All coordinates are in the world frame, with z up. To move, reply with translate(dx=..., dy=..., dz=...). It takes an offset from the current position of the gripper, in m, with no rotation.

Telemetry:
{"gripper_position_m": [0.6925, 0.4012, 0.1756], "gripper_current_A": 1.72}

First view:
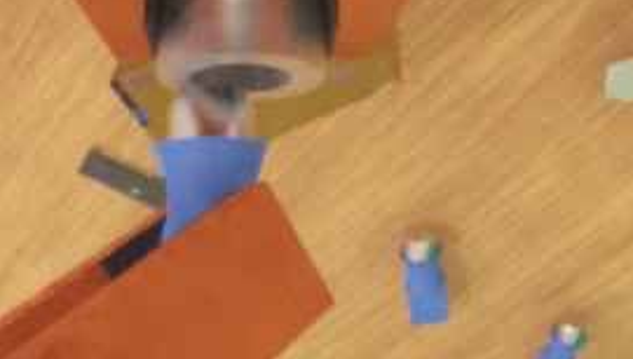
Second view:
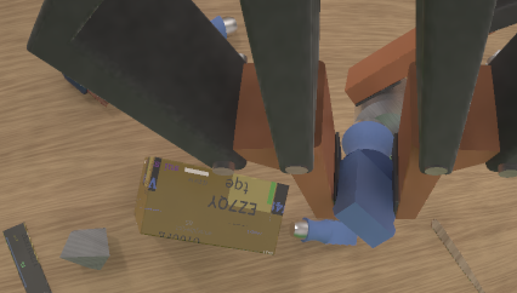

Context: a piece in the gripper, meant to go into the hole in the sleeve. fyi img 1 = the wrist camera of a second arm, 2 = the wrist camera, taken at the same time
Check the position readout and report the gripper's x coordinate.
0.6925

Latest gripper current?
1.72 A
